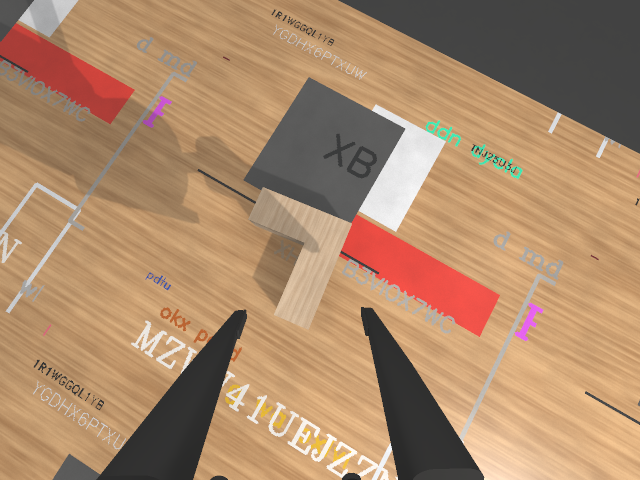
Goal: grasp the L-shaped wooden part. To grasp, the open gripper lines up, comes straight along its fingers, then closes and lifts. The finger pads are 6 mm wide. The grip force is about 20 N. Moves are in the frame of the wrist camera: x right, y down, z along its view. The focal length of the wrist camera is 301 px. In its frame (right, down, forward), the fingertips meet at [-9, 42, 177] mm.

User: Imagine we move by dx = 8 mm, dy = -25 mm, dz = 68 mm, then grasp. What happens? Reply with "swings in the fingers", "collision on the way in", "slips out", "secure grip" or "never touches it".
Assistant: secure grip

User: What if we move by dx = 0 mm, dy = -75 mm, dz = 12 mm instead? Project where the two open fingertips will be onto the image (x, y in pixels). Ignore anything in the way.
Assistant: [251, 189] and [358, 187]

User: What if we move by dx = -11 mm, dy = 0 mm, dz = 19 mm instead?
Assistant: [237, 306] and [340, 303]

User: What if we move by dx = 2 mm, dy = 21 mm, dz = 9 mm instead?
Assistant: [252, 343] and [361, 341]

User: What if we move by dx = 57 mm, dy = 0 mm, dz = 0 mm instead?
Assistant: [343, 313] and [457, 310]

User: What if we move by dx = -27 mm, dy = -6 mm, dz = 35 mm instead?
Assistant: [221, 293] and [316, 291]

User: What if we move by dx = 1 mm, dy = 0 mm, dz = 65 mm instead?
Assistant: [267, 293] and [350, 291]

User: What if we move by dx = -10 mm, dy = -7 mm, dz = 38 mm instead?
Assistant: [246, 290] and [340, 288]
